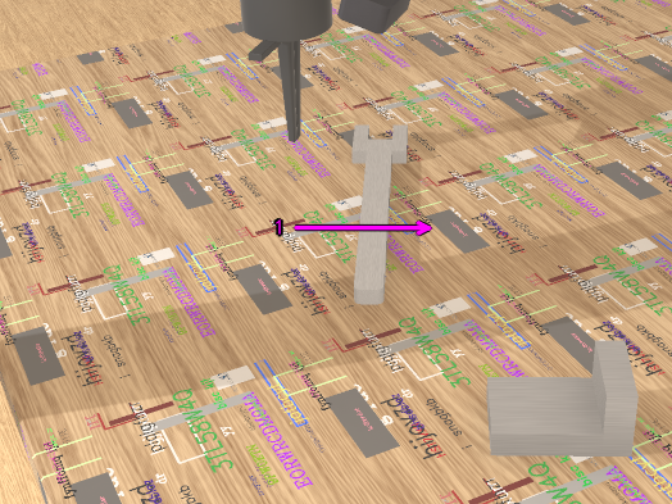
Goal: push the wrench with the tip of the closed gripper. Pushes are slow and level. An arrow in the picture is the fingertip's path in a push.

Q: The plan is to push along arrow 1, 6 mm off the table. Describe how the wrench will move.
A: It slides, and turns counterclockwise by about 25° (seen from above).

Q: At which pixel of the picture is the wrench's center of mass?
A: [376, 197]

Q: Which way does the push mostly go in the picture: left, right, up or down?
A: right
